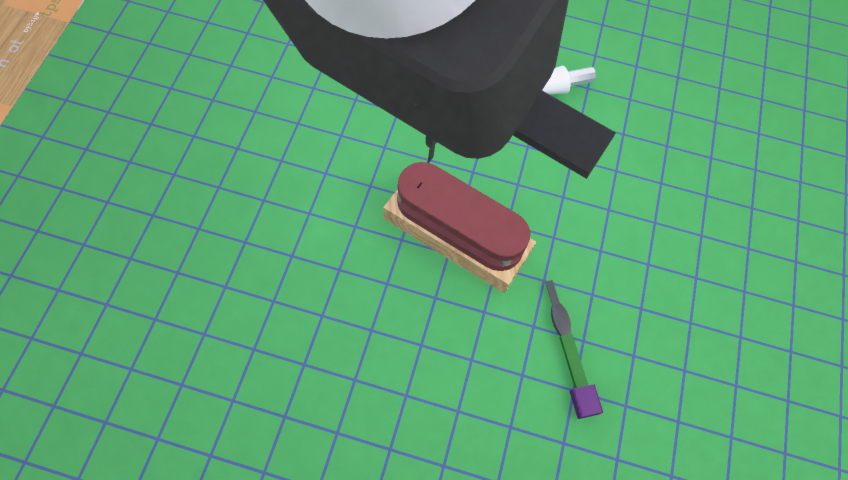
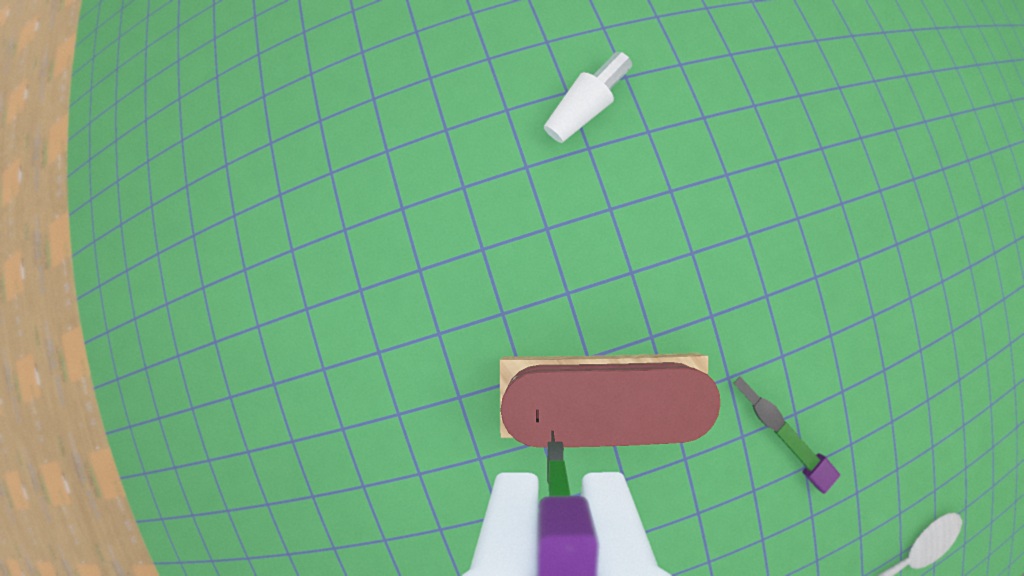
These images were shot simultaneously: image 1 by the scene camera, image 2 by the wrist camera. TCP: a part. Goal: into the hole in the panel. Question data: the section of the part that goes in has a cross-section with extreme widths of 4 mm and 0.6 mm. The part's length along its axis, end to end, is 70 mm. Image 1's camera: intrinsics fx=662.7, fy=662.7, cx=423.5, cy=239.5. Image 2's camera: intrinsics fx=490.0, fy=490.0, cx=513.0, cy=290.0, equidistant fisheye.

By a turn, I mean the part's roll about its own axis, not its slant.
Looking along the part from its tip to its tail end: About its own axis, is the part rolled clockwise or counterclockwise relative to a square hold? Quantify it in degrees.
0 deg
